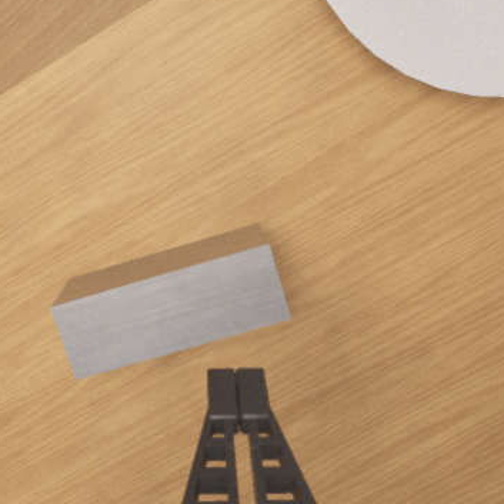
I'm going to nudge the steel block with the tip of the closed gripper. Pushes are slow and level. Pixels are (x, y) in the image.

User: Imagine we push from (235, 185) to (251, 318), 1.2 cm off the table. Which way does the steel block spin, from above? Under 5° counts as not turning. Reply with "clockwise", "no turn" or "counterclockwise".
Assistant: clockwise

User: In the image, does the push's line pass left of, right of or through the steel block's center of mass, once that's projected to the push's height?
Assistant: Right of it

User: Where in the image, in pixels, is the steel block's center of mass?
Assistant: (172, 297)

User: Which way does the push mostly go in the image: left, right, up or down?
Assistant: down
